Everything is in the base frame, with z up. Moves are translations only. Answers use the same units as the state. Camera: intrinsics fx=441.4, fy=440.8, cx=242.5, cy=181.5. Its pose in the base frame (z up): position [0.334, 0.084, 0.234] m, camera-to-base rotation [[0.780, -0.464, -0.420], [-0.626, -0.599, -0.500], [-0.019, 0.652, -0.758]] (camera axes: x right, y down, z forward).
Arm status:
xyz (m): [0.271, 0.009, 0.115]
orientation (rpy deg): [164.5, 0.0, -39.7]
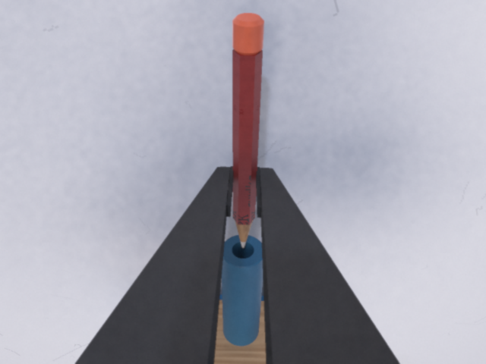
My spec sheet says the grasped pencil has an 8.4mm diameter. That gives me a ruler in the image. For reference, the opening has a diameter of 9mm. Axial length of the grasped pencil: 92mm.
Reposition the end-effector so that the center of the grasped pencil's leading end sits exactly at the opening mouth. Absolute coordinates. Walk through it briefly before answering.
Now at [0.271, 0.009, 0.115]
Move by [-0.001, -0.001, 0.000]
x: 0.271 - 0.001 = 0.270
y: 0.009 - 0.001 = 0.008
z: 0.115 + 0.000 = 0.115
Answer: [0.270, 0.008, 0.115]

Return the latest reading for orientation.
[164.5, 0.0, -39.7]
